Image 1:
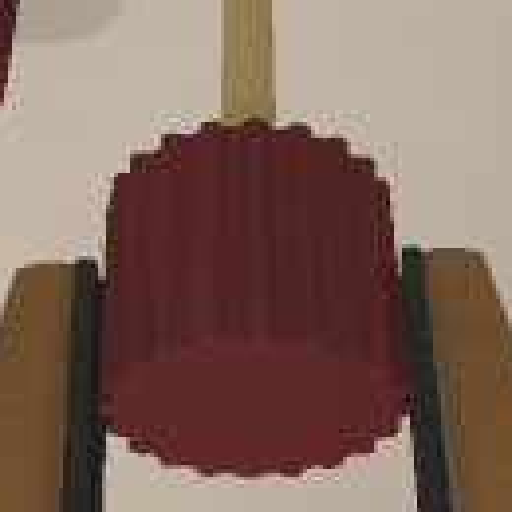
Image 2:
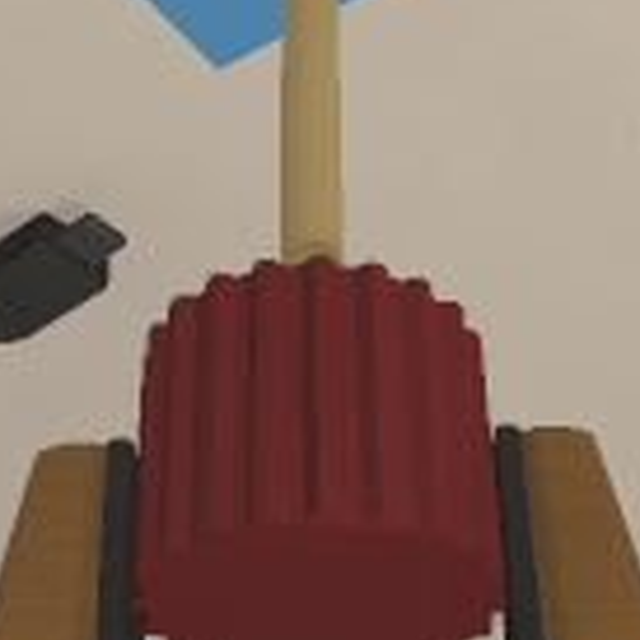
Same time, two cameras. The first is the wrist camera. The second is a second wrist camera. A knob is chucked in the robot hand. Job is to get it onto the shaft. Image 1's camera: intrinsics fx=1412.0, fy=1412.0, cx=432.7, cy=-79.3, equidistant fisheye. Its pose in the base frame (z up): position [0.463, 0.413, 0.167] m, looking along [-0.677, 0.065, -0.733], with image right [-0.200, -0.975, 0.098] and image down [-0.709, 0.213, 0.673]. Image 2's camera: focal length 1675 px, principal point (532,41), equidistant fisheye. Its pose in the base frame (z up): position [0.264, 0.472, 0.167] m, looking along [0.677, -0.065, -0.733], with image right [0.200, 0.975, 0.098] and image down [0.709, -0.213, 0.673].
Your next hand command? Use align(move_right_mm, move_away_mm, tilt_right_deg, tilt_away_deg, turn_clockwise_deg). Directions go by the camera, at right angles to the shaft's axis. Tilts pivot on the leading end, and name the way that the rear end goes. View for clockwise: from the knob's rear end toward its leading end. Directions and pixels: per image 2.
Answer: align(0.0, 0.0, 0, 0, 0)
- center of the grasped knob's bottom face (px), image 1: (249,208)
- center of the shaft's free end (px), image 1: (248,120)
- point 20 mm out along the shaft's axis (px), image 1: (251,295)
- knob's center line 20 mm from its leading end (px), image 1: (254,400)
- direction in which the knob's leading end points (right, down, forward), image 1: [-0.10, -0.67, 0.73]
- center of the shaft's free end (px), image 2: (311,260)
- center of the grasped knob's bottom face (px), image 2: (313,364)
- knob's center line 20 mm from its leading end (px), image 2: (318,592)
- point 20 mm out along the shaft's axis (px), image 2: (315,468)
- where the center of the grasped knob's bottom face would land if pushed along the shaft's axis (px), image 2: (311,260)
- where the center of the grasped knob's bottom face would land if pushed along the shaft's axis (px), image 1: (248,120)
